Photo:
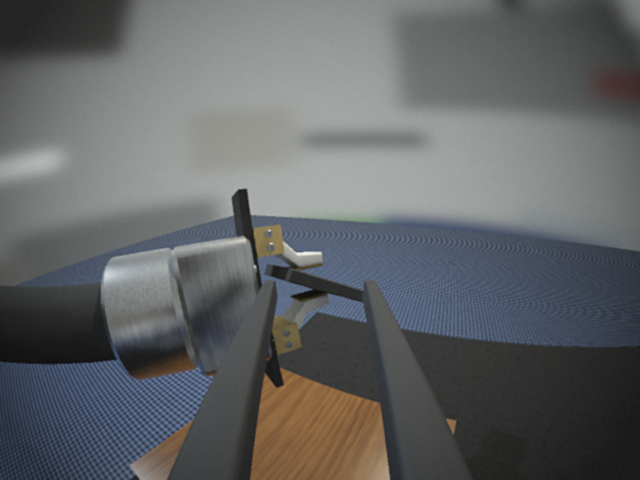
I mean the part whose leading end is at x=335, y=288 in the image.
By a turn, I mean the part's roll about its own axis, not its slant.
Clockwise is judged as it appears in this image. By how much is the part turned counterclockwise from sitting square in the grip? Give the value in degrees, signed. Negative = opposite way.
-28
